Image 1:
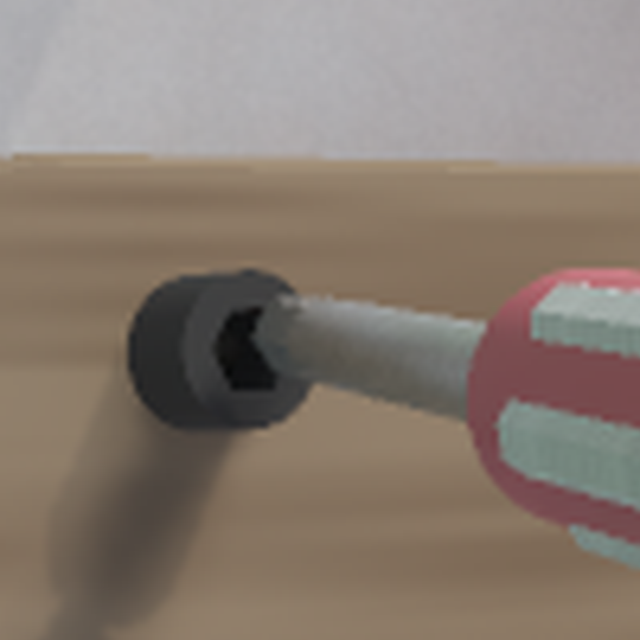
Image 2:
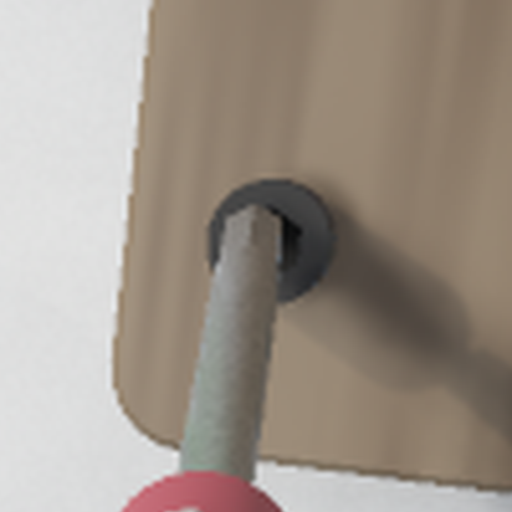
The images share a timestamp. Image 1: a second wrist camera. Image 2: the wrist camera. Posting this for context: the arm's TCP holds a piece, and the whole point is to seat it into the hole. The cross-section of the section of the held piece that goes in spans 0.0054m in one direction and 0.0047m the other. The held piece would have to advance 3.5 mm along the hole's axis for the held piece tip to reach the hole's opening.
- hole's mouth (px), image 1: (251, 349)
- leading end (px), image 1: (290, 333)
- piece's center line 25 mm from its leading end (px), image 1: (394, 356)
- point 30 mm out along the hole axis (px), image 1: (519, 332)
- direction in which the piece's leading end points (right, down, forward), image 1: [-0.25, 0.05, 0.97]
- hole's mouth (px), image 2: (267, 243)
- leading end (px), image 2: (254, 233)
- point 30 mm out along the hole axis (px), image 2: (227, 257)
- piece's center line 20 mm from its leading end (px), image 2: (239, 325)
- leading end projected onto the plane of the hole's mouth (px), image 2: (258, 232)
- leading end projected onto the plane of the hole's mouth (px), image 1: (262, 335)

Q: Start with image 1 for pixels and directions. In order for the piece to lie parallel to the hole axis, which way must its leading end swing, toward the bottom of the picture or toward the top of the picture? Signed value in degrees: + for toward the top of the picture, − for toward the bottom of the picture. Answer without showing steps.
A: -4

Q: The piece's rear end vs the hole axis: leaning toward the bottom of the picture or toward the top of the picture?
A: down

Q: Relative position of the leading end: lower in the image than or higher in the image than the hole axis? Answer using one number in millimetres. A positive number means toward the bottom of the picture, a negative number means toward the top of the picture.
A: -0.9

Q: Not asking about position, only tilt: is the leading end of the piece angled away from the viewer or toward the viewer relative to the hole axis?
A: away

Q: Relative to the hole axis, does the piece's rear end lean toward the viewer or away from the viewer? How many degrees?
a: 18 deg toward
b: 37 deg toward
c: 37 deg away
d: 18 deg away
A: a
